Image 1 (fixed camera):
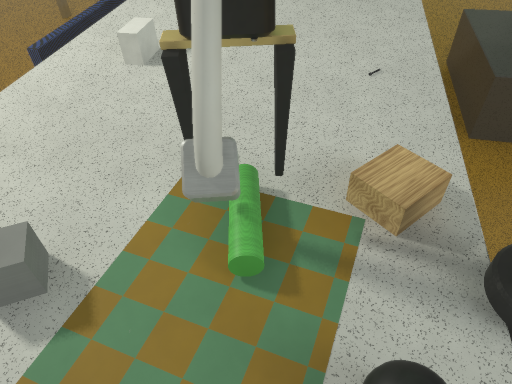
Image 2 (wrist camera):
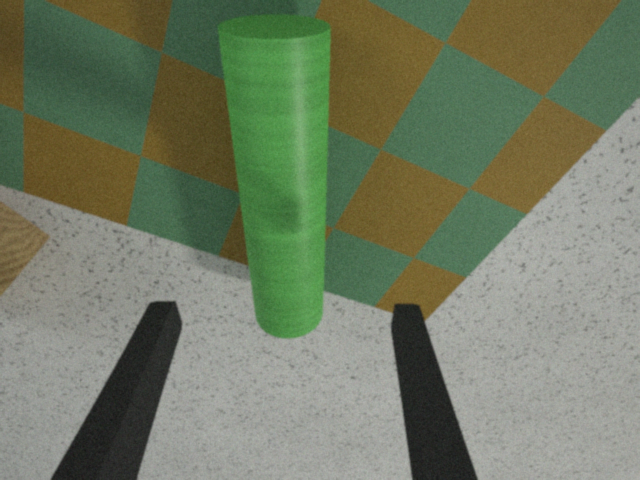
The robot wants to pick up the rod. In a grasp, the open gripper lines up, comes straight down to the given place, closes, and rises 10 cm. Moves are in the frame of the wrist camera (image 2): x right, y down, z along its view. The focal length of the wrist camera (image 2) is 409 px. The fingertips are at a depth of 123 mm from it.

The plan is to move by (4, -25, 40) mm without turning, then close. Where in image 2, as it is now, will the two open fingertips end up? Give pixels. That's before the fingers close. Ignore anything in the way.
(224, 230) and (386, 231)

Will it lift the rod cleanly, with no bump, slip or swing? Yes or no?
Yes

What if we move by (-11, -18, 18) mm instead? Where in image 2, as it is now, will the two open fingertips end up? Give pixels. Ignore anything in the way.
(166, 251) and (352, 252)

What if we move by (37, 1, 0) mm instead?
(302, 316) and (516, 319)

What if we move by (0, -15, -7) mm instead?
(171, 263) and (396, 266)
